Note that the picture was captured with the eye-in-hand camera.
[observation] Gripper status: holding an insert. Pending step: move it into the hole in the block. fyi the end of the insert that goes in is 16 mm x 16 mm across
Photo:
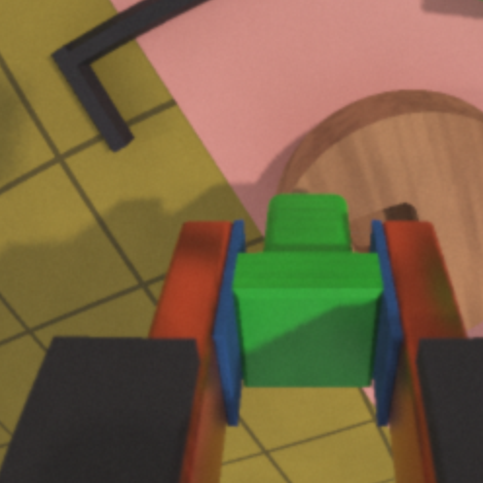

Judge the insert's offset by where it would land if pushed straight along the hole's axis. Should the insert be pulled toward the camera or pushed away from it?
pushed

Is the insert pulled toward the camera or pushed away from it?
pulled

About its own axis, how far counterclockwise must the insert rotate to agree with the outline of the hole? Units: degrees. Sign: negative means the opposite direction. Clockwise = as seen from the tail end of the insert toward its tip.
19.1

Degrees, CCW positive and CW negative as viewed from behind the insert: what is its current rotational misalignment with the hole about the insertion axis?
-19.1°

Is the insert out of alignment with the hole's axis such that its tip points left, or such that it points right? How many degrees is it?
5.4° right

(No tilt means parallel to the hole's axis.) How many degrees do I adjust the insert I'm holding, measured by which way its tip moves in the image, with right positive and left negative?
-5.4°

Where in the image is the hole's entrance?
(387, 239)

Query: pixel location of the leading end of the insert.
(307, 227)

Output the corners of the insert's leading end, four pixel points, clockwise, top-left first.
(267, 194), (347, 194), (344, 258), (270, 258)

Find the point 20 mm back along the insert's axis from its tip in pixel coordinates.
(307, 289)

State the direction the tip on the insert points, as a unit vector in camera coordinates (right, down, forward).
[0.00, -0.65, 0.76]

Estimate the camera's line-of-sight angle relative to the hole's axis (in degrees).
35.0

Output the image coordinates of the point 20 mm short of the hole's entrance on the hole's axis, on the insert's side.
(406, 290)

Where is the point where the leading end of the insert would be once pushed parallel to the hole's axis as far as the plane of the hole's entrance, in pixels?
(303, 202)
